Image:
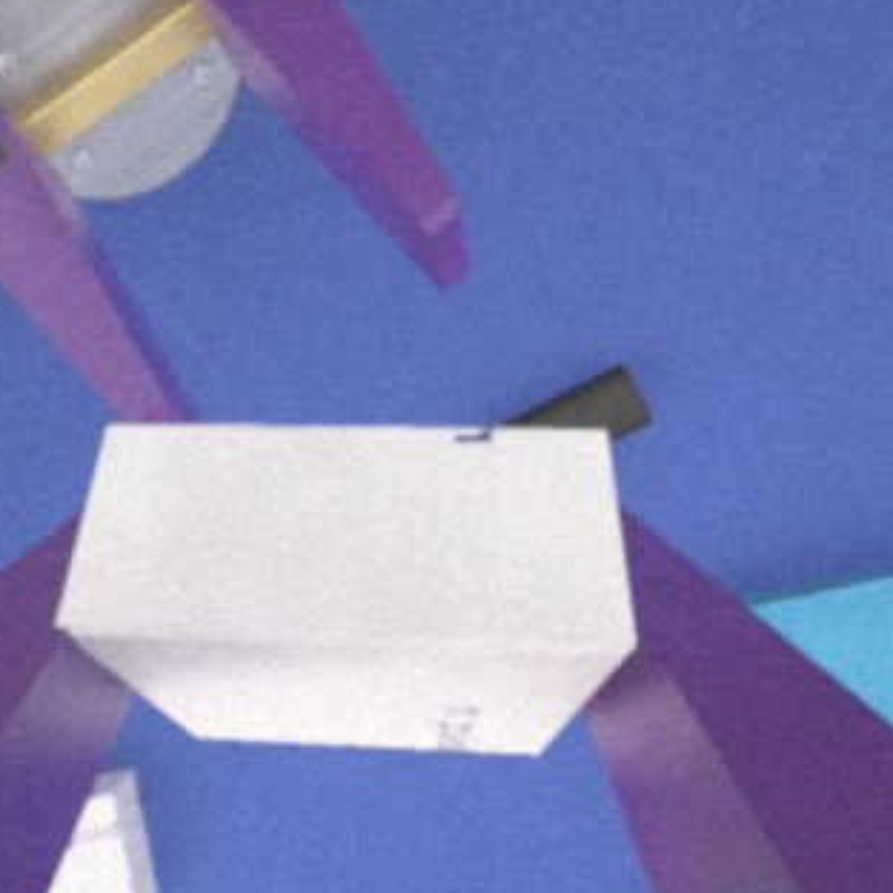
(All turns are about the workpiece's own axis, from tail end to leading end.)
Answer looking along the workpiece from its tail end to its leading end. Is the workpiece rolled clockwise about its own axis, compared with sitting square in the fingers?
No

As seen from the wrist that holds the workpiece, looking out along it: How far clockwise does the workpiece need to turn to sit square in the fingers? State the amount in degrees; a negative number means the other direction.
4

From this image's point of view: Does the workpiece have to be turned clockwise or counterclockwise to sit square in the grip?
Clockwise
